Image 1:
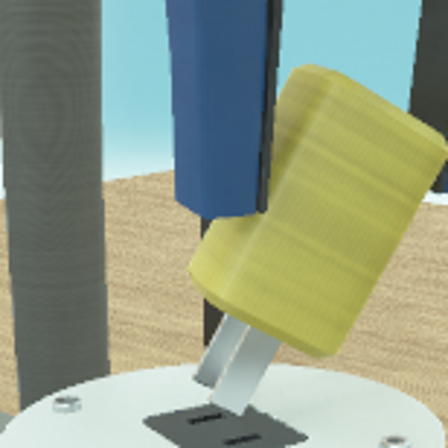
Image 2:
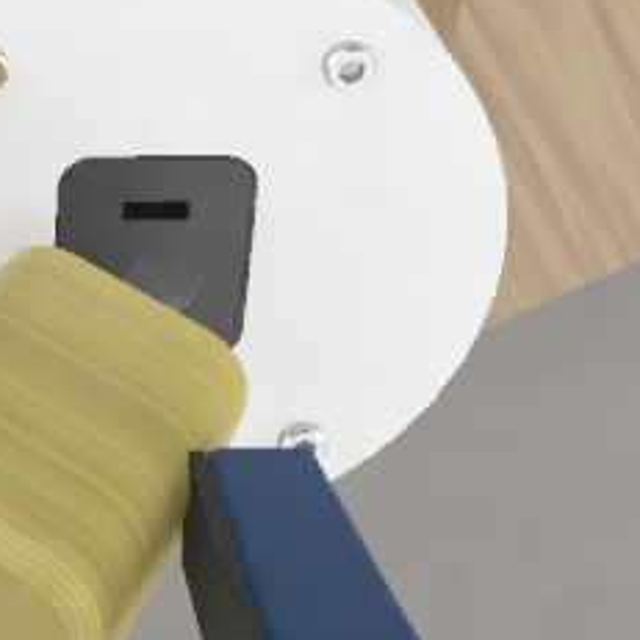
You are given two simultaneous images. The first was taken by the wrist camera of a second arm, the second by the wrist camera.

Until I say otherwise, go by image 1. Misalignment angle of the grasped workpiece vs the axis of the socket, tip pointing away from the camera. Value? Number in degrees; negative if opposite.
-7
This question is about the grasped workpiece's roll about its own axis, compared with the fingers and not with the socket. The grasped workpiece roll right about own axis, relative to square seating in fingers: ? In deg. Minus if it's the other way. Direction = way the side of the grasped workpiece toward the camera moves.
-18
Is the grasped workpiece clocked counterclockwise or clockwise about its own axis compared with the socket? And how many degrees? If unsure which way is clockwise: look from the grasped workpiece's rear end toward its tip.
clockwise, 16 degrees
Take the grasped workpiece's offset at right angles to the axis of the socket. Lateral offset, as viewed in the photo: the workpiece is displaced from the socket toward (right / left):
Left
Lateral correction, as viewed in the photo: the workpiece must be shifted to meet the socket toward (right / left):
Right
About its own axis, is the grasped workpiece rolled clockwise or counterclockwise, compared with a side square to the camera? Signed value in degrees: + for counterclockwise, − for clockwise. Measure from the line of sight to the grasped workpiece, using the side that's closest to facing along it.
+21
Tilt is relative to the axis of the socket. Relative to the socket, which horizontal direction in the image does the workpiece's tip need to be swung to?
Right
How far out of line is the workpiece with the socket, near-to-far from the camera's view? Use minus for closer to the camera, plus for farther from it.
+3 mm
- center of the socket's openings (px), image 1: [223, 428]
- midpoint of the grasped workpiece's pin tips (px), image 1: [215, 397]
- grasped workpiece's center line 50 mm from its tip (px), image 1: [354, 140]
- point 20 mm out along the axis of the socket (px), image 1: [221, 317]
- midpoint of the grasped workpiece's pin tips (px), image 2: [156, 312]
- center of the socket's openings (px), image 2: [152, 260]
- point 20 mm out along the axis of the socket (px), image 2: [185, 384]
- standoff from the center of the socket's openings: 5 mm
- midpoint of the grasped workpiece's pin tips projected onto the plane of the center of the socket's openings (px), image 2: [148, 284]
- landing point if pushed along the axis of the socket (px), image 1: [215, 423]
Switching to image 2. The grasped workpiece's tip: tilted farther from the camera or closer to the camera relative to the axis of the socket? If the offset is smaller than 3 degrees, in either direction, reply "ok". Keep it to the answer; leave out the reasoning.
farther
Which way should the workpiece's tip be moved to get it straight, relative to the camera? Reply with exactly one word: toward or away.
toward
